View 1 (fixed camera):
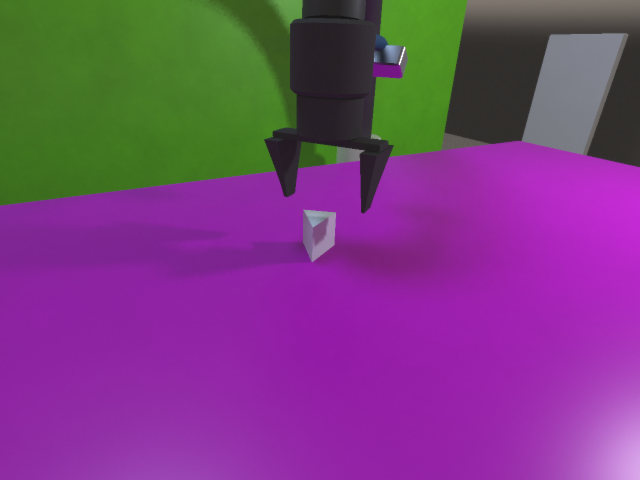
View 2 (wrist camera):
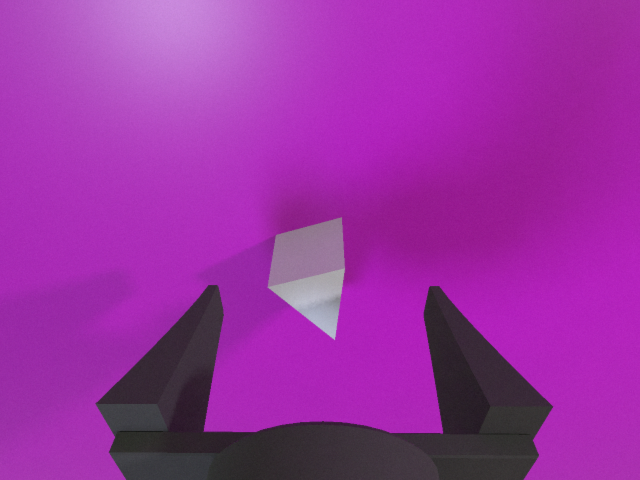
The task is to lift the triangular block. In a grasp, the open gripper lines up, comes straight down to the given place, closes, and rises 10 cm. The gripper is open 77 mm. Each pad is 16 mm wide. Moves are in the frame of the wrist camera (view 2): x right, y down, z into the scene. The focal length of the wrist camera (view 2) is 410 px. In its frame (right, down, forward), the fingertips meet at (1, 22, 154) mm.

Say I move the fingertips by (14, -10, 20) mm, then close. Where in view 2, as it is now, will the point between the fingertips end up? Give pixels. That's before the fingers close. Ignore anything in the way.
(355, 269)

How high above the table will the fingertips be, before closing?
24 mm

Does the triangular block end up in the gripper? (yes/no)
yes

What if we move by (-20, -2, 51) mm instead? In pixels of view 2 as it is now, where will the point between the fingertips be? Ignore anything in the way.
(282, 280)

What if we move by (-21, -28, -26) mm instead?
(256, 222)
